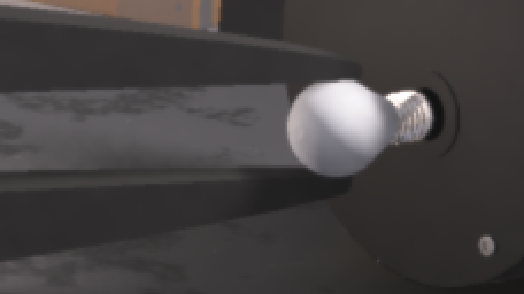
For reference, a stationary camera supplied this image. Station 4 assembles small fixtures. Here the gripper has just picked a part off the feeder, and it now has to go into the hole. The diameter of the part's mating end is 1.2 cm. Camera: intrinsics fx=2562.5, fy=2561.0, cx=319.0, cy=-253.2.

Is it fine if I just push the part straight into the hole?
Yes. It's lined up and straight, so guide it straight in.

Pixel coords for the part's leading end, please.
(417, 115)

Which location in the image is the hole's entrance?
(426, 114)

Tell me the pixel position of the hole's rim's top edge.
(422, 87)

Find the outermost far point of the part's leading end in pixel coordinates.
(402, 117)

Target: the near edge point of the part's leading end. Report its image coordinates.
(433, 113)

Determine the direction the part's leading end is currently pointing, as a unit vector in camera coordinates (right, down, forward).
[0.77, -0.01, 0.64]

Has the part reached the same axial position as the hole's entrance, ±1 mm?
no

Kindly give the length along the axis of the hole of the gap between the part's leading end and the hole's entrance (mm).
3 mm

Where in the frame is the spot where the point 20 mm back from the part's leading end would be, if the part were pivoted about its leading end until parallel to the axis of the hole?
(355, 124)

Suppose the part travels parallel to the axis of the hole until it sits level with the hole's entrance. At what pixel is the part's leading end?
(427, 114)
